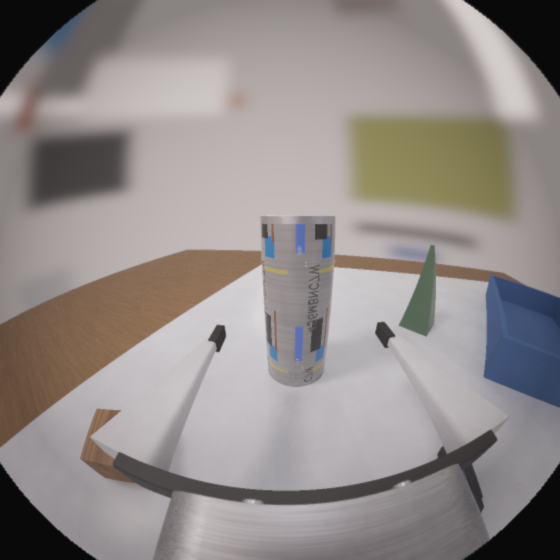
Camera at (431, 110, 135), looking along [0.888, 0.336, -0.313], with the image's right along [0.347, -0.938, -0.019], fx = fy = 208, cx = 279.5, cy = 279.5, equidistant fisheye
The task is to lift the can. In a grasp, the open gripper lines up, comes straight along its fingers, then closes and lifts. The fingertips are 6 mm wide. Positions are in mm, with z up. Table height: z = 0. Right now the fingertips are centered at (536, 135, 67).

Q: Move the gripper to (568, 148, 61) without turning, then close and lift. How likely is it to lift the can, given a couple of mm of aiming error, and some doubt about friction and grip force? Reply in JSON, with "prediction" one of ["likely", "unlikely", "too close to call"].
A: {"prediction": "likely"}

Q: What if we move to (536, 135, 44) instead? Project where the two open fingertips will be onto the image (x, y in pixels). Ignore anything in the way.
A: (231, 359) and (369, 356)

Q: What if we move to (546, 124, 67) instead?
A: (250, 326) and (391, 321)
